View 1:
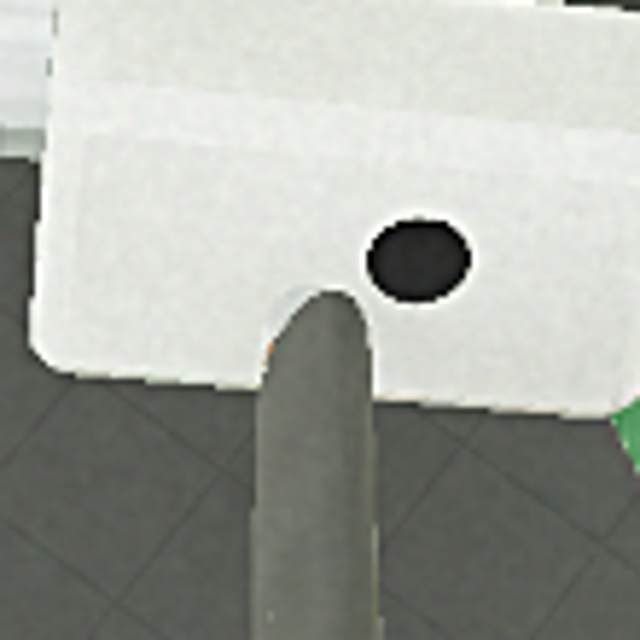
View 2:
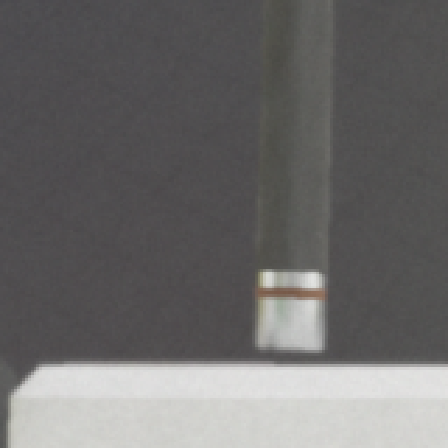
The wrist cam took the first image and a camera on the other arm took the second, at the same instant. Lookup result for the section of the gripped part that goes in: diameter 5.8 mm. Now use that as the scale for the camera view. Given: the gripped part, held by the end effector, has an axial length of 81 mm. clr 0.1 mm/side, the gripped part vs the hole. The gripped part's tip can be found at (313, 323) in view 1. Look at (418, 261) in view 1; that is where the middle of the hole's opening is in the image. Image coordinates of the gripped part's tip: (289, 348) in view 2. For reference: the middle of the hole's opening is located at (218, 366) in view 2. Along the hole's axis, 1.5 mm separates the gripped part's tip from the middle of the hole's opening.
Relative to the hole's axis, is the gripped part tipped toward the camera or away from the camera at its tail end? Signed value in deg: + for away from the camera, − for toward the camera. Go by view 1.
-1
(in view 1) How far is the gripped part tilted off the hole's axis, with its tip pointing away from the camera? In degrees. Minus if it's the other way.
1
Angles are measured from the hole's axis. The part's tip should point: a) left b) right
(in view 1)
a
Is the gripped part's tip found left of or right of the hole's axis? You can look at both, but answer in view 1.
Left
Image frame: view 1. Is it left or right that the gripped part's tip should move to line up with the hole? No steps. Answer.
Right
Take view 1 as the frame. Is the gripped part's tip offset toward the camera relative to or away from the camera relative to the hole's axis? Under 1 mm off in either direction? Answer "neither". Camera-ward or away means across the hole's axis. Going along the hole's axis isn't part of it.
Away
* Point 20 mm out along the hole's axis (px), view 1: (441, 481)
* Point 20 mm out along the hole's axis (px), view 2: (221, 121)
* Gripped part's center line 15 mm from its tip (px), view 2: (294, 170)
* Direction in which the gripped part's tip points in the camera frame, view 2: [-0.03, 0.98, -0.19]
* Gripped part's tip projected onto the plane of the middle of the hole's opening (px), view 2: (289, 366)
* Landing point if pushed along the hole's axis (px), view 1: (312, 308)
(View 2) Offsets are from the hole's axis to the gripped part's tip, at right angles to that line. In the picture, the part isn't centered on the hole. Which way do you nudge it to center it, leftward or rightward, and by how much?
Leftward, 5.8 mm
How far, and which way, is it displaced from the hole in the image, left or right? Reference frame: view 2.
5.8 mm right
